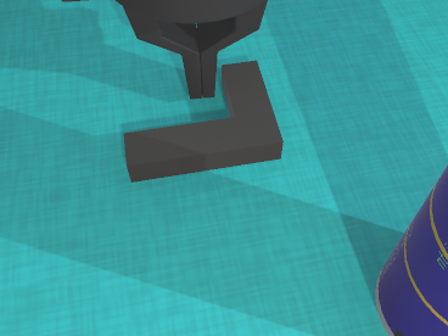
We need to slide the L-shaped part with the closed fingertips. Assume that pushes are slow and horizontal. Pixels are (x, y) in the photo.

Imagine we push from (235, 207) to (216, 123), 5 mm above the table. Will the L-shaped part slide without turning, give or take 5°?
Yes
